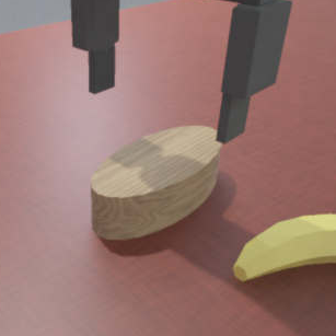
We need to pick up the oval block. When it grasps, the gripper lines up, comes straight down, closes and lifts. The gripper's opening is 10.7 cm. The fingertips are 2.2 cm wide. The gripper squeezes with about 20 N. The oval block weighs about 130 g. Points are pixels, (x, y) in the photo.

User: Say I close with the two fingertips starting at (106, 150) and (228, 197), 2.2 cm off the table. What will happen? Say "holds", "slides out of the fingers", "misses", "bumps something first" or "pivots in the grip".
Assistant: holds
